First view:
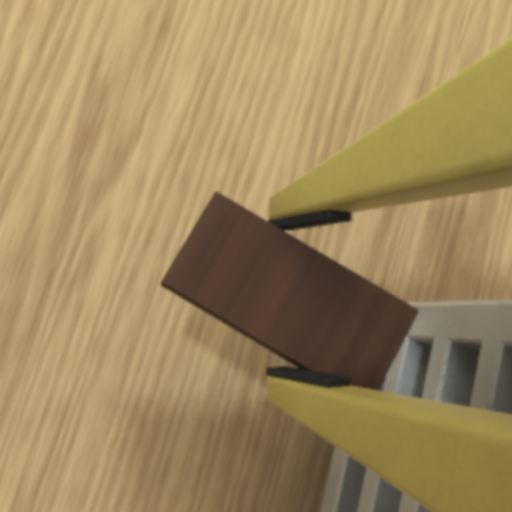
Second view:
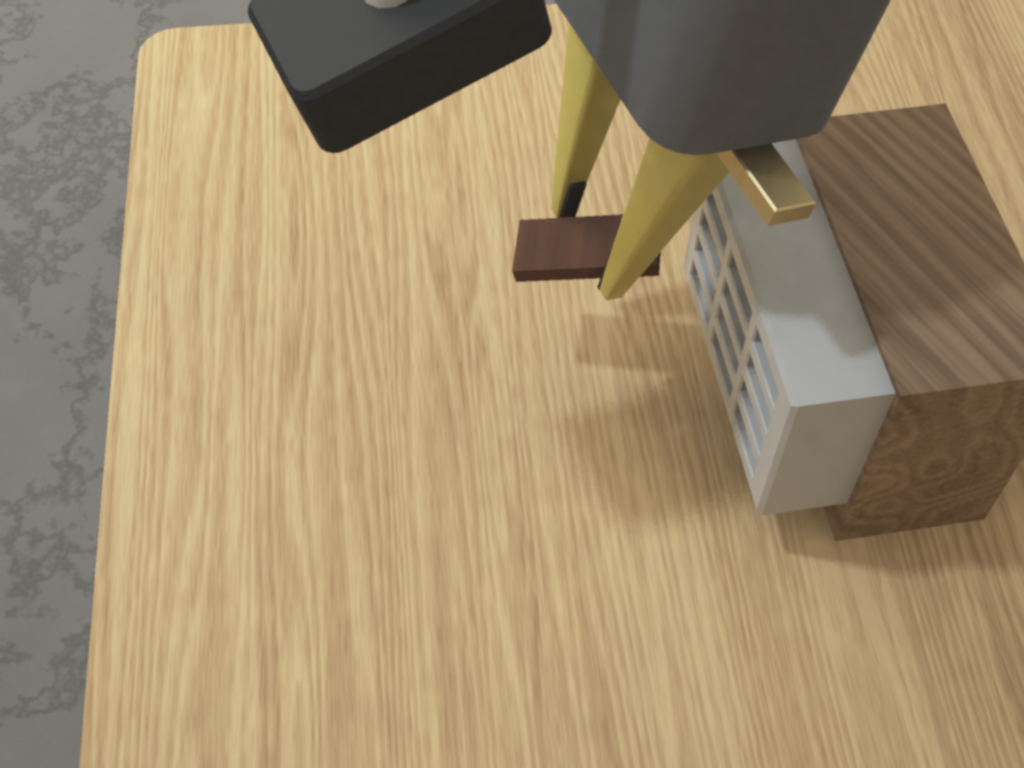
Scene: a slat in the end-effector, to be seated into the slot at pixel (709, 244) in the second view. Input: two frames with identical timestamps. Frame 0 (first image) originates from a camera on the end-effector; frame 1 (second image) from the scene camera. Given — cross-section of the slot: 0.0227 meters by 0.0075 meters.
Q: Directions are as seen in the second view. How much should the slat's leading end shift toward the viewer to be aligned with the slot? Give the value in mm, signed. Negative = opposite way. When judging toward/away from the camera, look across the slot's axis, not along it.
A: 4.1
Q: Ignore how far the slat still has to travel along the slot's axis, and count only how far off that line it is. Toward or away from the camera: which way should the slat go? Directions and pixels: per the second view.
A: Toward the camera
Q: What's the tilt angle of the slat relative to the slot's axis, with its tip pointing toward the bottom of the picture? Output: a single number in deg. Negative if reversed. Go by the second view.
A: 4.2
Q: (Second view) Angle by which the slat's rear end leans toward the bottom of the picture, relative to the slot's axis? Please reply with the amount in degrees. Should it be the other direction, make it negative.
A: -4.2
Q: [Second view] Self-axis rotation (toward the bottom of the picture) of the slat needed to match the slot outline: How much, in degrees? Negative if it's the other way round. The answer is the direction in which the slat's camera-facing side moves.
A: 0.0
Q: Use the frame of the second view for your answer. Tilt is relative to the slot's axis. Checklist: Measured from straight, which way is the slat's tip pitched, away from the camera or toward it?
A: The tip is pitched 20.3° toward the camera.
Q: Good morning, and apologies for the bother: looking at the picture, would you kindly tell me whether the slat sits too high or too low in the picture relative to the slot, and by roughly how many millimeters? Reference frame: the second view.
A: Too high, by 2.1 mm
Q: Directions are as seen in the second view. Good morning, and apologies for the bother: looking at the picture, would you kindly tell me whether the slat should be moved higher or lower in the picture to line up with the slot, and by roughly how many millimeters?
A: Lower, by 2.1 mm
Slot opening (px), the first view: (452, 397)
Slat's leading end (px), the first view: (388, 357)
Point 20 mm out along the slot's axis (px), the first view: (367, 373)
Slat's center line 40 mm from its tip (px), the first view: (212, 253)
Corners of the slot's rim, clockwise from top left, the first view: (449, 340), (479, 342), (456, 459), (427, 450)
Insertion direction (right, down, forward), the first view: [0.93, 0.28, 0.23]
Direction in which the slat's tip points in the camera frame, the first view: [0.86, 0.51, -0.03]
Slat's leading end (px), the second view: (660, 243)
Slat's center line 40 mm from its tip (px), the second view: (534, 249)
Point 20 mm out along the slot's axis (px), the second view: (646, 252)
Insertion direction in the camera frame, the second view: [0.99, -0.13, 0.10]
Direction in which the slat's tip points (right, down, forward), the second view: [0.97, -0.02, -0.25]
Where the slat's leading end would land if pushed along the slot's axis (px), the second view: (705, 238)
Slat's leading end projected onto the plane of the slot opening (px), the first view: (449, 375)
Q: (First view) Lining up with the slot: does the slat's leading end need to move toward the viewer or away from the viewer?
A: Toward
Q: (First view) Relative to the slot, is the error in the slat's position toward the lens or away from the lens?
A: Away from the lens
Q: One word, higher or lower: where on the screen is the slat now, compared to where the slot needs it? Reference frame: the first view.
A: higher
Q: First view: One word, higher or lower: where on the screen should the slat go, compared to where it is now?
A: lower
